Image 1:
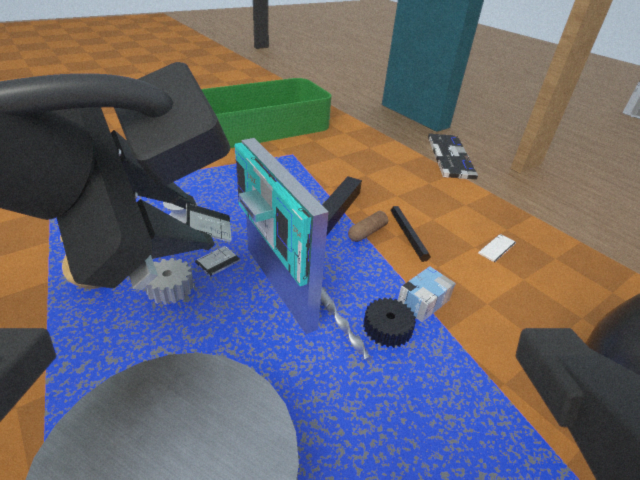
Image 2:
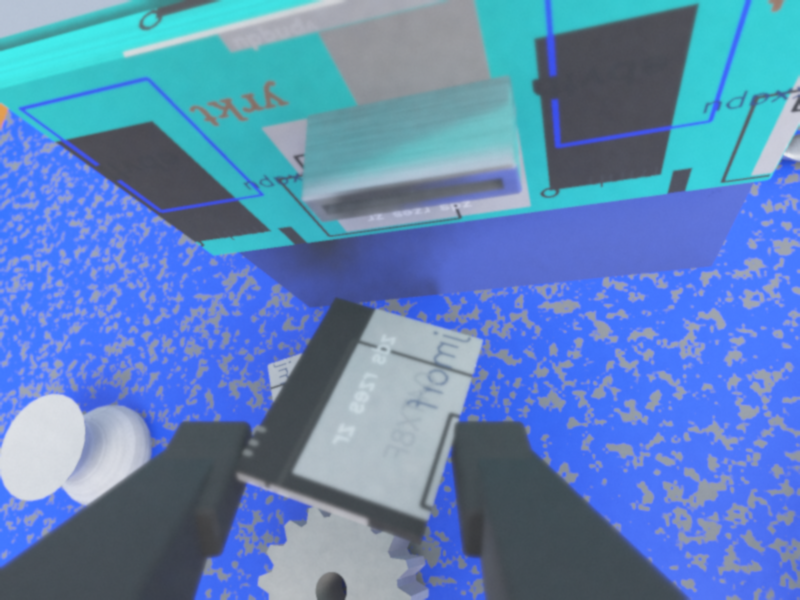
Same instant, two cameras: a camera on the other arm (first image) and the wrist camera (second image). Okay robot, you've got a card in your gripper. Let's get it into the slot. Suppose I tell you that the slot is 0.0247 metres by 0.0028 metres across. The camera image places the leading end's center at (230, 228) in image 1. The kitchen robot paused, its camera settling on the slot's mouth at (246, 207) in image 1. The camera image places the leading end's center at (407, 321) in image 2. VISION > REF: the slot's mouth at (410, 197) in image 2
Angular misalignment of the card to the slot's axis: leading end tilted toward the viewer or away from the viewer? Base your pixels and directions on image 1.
away
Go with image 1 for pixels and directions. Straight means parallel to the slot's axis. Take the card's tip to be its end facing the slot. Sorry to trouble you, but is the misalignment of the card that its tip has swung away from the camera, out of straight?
Yes
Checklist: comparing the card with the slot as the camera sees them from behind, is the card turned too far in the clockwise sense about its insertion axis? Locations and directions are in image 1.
Yes
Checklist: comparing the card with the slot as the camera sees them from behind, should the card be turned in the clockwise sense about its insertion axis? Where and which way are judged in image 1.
No
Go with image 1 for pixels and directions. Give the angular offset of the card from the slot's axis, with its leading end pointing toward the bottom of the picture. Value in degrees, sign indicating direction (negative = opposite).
29
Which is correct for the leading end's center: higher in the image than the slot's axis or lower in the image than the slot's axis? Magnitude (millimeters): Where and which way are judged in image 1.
lower, 10.9 mm
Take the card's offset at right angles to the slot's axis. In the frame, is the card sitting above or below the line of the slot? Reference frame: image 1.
Below
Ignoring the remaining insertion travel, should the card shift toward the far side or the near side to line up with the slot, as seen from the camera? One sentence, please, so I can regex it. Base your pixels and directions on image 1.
It should shift toward the near side.
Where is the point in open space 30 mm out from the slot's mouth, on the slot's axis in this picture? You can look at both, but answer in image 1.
(203, 218)
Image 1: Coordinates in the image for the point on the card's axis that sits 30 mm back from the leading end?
(189, 217)
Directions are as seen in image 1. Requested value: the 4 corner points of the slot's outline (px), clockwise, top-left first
(239, 197), (253, 215), (253, 219), (239, 200)
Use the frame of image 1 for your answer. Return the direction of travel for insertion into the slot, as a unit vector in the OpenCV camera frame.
[0.86, -0.27, 0.43]
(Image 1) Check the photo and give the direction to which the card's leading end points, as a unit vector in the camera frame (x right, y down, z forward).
[0.81, 0.24, 0.54]
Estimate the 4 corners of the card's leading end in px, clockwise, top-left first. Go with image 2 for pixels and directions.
(336, 296), (483, 338), (480, 347), (336, 305)
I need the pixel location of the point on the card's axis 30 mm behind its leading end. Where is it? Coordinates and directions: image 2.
(331, 492)
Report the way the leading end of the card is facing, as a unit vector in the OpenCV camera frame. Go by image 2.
[0.31, -0.66, 0.68]
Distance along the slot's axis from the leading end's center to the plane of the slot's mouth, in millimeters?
11.2 mm
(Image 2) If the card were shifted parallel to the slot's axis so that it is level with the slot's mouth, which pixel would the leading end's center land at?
(407, 256)
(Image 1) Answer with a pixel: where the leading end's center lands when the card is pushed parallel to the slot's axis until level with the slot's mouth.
(244, 224)
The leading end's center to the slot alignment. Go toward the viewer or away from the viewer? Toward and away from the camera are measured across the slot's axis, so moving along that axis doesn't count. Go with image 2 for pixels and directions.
toward
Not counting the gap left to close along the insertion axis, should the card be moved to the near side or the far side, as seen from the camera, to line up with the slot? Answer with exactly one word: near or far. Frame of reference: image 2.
near
